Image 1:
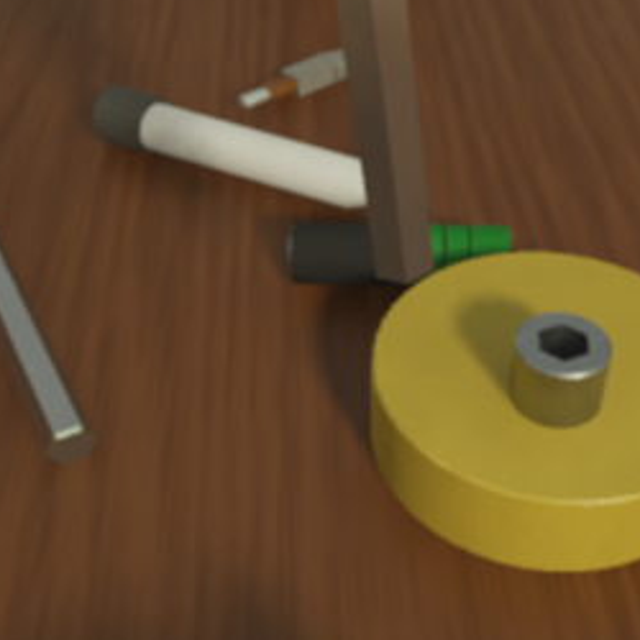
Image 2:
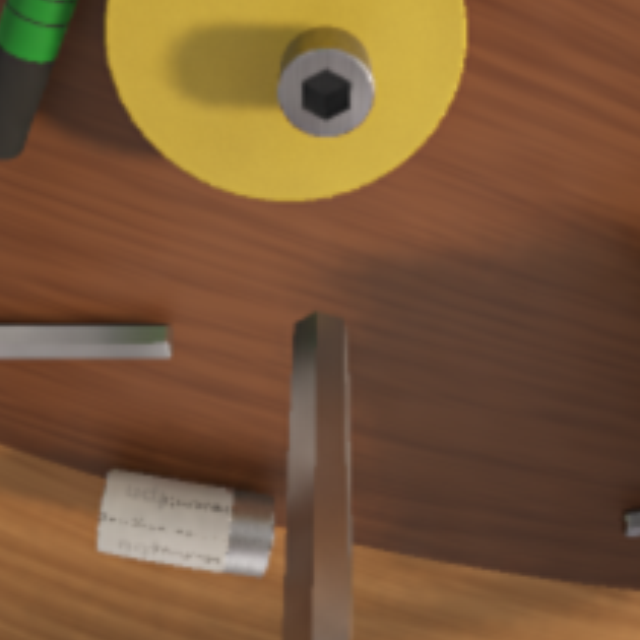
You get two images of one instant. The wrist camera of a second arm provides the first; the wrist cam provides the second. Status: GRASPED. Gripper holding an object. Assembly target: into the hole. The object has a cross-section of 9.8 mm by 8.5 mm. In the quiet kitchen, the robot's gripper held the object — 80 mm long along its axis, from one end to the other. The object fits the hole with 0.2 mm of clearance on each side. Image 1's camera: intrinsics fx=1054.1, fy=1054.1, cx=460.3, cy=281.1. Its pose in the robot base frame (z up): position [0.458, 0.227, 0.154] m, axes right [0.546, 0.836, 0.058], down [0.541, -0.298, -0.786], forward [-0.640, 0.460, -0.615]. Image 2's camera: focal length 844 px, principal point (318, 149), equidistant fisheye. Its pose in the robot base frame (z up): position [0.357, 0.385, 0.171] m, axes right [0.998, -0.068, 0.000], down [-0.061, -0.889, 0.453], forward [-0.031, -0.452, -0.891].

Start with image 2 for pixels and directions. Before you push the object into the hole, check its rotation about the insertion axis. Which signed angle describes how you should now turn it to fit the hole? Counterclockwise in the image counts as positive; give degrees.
-9°
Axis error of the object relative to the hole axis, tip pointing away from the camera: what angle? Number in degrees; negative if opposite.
-8
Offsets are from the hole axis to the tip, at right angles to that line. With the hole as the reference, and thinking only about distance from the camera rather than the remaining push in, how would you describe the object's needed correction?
Closer to the camera
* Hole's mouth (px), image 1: (563, 342)
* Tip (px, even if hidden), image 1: (404, 265)
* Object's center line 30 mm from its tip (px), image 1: (382, 92)
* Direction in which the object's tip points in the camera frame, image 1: [0.06, 0.75, 0.66]
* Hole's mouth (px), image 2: (326, 95)
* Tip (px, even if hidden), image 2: (320, 328)
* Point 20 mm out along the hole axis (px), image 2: (327, 144)
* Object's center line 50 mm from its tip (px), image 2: (318, 595)
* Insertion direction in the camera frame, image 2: [0.00, -0.45, 0.89]
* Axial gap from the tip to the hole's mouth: 26.5 mm
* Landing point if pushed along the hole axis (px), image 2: (320, 243)
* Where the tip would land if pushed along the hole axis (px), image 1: (400, 393)
